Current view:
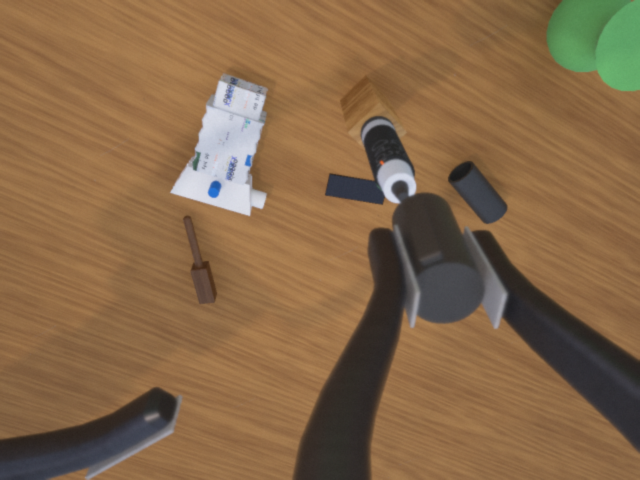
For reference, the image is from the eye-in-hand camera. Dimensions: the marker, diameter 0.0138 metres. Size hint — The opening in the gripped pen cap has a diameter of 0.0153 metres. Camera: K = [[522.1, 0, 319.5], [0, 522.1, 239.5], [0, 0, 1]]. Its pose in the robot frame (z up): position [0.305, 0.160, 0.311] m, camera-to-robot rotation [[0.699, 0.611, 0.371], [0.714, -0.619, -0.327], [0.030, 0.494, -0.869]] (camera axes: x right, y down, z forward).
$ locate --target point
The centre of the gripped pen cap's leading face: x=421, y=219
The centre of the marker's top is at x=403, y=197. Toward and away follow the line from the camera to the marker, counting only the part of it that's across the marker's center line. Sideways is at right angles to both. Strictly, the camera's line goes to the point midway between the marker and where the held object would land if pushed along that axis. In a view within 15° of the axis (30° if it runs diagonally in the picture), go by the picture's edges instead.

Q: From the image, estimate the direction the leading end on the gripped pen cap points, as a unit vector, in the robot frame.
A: [0.01, 0.05, -1.00]
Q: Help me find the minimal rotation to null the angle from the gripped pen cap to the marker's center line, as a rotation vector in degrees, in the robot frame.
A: [-3, 1, 0]
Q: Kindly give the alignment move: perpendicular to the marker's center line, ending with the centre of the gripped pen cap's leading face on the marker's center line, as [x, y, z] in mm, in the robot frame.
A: [4.8, -4.7, 0.0]
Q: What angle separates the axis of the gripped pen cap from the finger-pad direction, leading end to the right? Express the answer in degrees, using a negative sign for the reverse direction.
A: 2
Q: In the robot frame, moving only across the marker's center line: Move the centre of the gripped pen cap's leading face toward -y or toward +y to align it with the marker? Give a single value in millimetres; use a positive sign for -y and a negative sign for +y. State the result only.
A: 4.7
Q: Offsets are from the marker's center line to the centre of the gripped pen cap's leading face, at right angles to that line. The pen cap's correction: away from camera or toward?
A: Away from the camera.
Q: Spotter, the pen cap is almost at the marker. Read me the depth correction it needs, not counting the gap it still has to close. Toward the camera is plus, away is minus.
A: -6.1 mm
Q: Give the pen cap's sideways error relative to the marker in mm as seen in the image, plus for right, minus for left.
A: +2.9 mm
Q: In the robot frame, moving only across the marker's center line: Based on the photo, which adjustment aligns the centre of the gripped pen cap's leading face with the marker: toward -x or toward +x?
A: +x
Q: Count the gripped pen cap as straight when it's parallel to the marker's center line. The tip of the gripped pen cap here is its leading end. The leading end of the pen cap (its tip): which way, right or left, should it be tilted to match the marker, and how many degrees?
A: Left, 3°
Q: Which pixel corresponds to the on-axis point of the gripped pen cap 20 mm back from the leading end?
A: x=433, y=253
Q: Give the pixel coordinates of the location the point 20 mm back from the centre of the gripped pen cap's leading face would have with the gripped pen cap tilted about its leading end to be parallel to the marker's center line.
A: x=436, y=252
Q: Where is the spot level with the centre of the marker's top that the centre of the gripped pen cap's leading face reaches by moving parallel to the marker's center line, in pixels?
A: x=405, y=180
